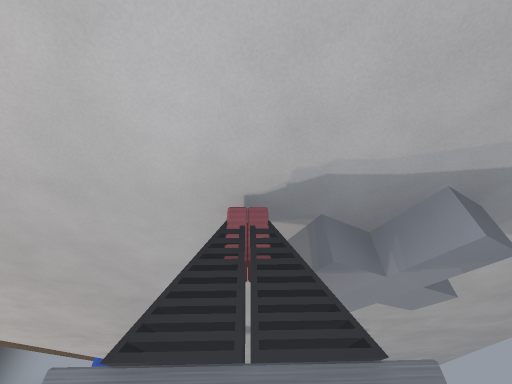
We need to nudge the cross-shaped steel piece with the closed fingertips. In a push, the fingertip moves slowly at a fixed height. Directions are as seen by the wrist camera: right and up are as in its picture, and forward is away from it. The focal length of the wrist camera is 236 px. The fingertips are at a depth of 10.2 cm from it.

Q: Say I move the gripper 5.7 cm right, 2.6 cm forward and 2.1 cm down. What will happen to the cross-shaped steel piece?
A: It slides along with almost no turn.

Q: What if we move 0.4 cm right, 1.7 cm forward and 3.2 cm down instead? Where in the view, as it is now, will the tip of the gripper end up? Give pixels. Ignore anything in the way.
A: [257, 281]

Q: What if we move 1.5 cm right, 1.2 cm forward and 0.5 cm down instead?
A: [279, 227]

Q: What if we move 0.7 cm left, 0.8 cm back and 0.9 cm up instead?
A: [229, 200]
